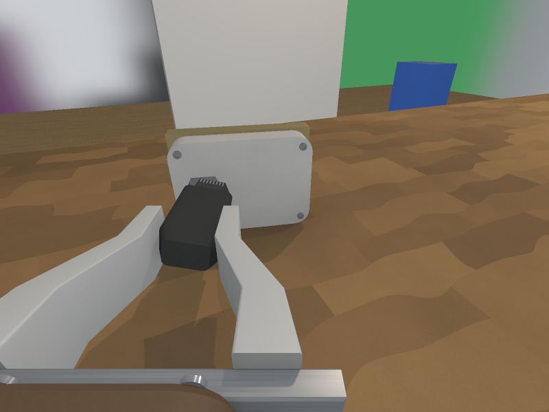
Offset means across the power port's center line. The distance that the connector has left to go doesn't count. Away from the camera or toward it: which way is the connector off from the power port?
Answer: toward
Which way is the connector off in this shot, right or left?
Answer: It's off to the right.
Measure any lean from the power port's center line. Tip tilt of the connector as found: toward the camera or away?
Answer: As found, the tip is tilted 3° toward the camera.
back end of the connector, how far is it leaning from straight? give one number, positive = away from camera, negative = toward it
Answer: +3°
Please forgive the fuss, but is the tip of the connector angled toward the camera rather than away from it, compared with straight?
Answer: Yes
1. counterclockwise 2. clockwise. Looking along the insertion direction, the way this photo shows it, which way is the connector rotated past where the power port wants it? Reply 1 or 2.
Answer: 2
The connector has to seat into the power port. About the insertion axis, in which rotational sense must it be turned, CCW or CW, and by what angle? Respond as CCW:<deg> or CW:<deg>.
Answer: CCW:13
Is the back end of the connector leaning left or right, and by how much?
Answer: Left, 9°
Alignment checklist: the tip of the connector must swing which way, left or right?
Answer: left
